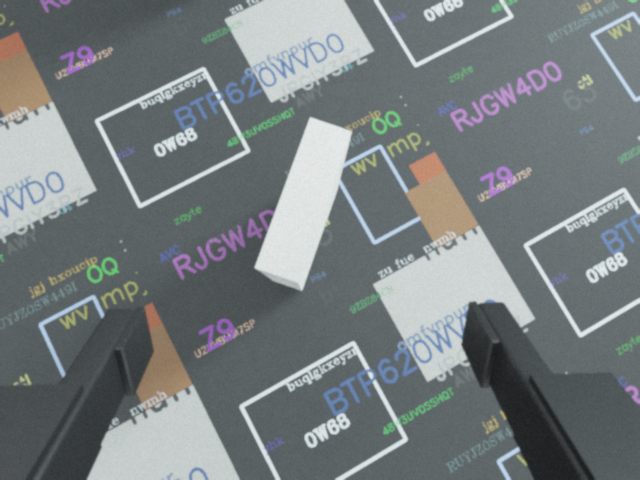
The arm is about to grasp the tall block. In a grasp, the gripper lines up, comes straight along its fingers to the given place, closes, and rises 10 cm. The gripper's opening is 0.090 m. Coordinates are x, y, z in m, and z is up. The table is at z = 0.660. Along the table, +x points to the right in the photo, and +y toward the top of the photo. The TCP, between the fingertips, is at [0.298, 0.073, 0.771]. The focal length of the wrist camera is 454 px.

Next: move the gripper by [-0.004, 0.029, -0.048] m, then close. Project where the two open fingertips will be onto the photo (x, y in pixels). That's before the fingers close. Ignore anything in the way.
[185, 248] and [410, 245]

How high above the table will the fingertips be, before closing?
0.063 m

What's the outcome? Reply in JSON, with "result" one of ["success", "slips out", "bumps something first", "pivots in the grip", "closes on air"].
{"result": "success"}

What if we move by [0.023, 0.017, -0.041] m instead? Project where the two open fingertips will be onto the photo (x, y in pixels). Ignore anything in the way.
[251, 277] and [486, 274]

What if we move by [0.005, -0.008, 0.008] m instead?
[157, 362] and [495, 356]
